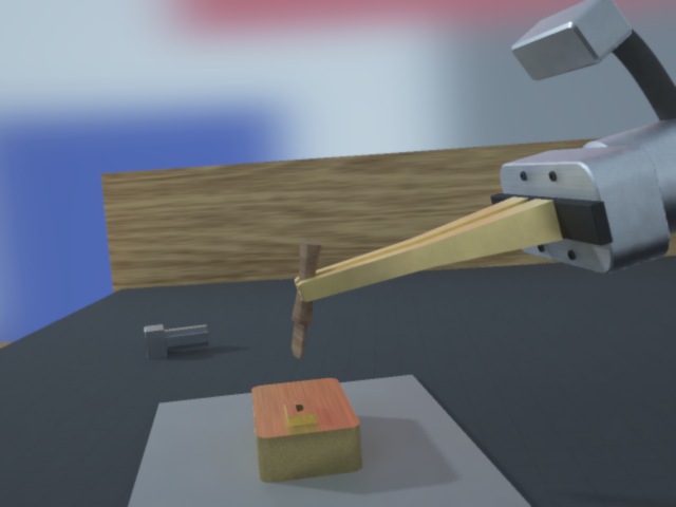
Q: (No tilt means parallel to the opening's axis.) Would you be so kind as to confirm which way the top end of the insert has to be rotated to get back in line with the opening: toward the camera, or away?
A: Away
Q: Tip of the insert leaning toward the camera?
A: No
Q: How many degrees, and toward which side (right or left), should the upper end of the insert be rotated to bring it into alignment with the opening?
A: 10.6° to the left
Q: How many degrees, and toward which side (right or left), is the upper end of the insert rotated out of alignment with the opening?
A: 10.6° to the right
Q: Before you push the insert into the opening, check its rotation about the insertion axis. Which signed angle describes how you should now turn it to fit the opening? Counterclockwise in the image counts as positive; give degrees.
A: -21.0°
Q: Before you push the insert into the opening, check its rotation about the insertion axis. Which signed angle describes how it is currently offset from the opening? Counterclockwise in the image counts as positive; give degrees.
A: +21.0°
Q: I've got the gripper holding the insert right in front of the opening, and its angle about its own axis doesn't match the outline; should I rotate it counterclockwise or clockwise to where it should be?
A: Rotate it 21.0° clockwise.
